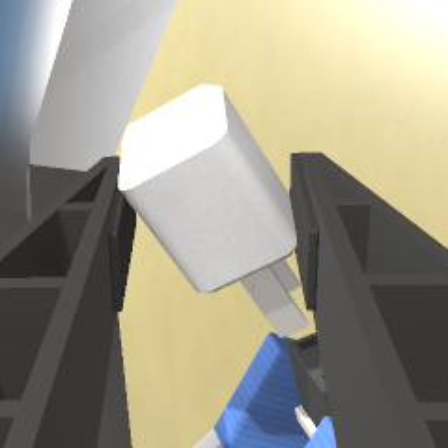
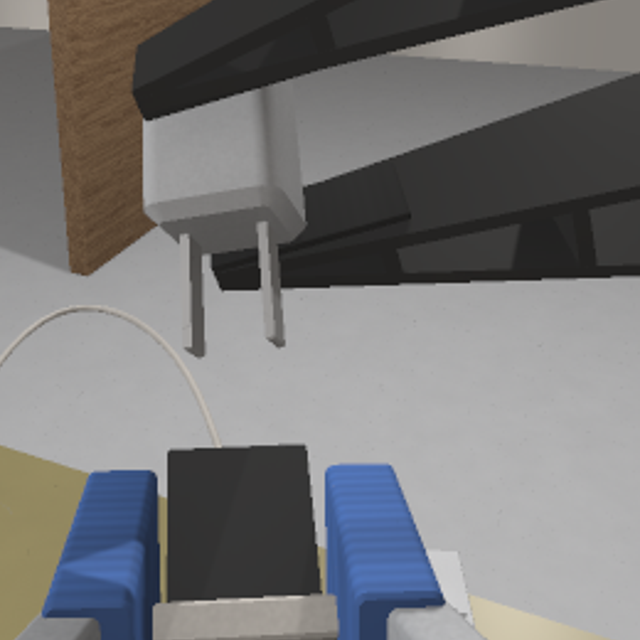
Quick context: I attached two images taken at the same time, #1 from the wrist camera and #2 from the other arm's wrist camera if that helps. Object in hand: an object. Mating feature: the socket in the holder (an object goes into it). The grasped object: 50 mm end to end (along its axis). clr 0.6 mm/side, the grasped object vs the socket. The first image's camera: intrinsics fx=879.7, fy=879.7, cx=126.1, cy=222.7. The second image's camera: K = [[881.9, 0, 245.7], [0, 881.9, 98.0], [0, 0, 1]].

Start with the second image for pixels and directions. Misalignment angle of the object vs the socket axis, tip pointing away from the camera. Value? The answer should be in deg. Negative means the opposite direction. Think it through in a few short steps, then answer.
Tip at (234, 349)
30 mm back along its center line: (225, 165)
If it were straight, that would be at (226, 193)
The difference has a component of 33.2 px closer to the camera
At about 3.83 px/mm, that's 33.2 / 3.83 = 8.7 mm
Its tail end leans asin(8.7 / 30) = 17° that way, so its tip points farther from the camera
=> 17
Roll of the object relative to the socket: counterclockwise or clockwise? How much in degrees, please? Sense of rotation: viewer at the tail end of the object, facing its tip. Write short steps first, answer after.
Across its tip, its midline runs from (189, 354) to (280, 343)
Matched to the socket, that would run from (186, 351) to (281, 346)
So it's rolled about 18° clockwise
=> clockwise, 18°
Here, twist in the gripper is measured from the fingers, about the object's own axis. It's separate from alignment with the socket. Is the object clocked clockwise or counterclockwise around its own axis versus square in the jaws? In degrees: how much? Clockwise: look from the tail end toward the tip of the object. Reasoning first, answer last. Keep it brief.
Across its tip, its midline runs from (189, 354) to (280, 343)
Square in the fingers, that would run from (190, 355) to (279, 342)
So it's rolled about 2° counterclockwise
=> counterclockwise, 2°
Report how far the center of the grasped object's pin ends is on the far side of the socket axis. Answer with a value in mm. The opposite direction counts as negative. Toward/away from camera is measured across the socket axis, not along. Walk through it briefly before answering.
The second image: tip at (234, 349), socket at (236, 462)
The first image: tip at (291, 310), socket at (327, 356)
Let g be the gap along the axis, d the offset away from the second image's camera, and s the offset to the right in the second image
s ≈ 0.5 mm
In the second image it looks 15.7 mm out along the axis: 0.92 g - 0.39 d = 15.7
In the first image it looks -5.1 mm across the axis (right is positive): 0.96 d + 0.26 s = -5.1
Solving: g = 14.8 mm, d = -5.4 mm
=> -5.4
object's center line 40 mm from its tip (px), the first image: (191, 165)
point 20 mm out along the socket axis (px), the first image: (309, 279)
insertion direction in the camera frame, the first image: [0.28, 0.85, 0.45]
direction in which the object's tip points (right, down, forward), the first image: [0.54, 0.71, 0.44]
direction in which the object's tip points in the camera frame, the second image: [0.06, 0.88, -0.48]
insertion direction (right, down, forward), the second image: [0.05, 0.70, -0.71]
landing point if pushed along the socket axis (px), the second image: (239, 445)
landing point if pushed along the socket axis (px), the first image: (304, 366)
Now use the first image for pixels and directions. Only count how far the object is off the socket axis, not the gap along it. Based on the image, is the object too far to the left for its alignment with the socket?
Yes
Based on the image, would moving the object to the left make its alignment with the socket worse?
Yes
